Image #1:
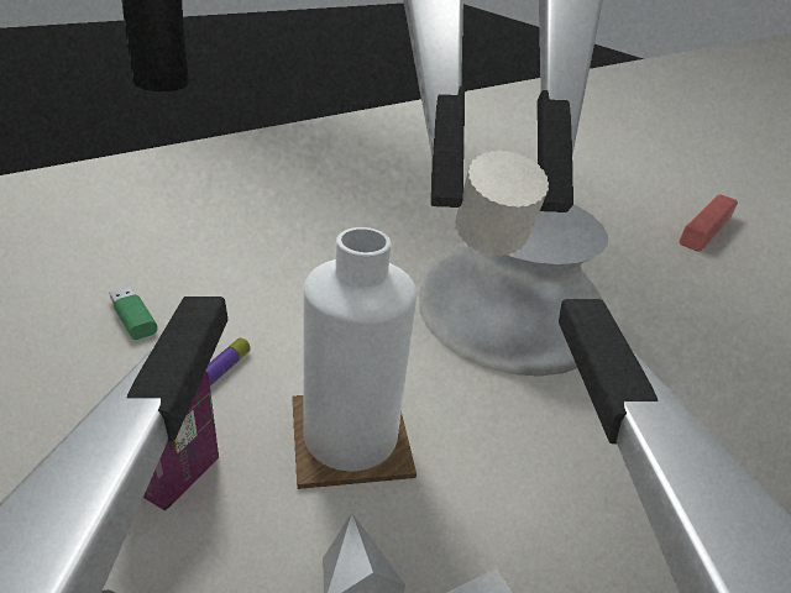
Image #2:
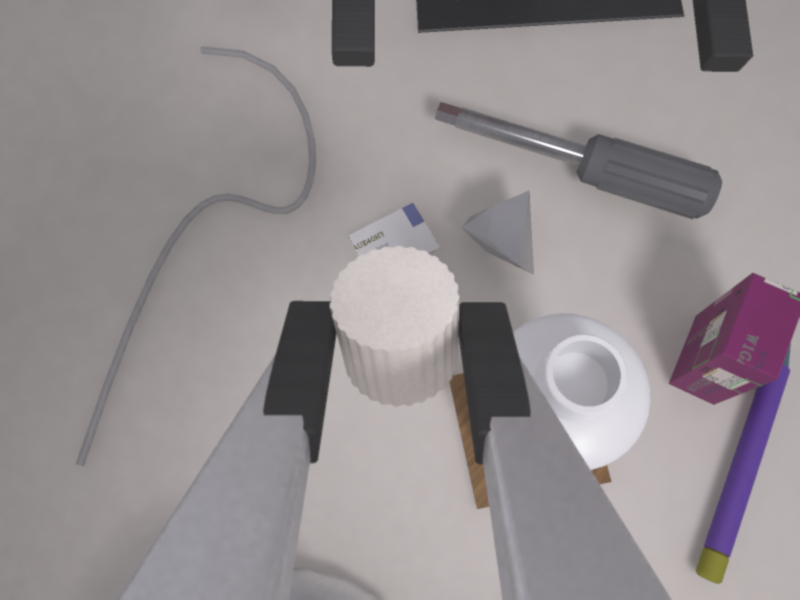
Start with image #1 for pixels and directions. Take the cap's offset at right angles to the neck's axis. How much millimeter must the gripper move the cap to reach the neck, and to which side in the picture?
45 mm to the left
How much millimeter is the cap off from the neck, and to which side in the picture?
45 mm to the right
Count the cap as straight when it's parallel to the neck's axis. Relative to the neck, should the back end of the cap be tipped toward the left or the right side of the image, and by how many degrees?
Toward the left side, 3 degrees
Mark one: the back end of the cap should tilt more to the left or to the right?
left
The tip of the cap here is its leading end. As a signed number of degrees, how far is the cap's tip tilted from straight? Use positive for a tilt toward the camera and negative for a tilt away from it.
-17°
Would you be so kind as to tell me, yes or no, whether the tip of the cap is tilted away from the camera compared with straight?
Yes
